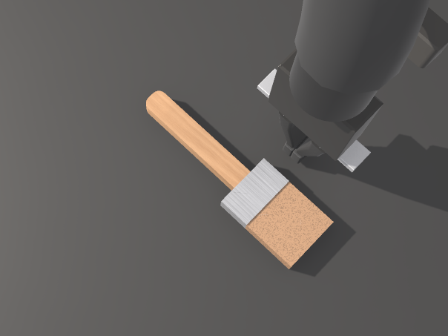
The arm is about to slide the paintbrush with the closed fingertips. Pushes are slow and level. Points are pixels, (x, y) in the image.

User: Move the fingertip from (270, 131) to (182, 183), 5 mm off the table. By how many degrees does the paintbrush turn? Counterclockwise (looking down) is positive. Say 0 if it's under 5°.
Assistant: 35
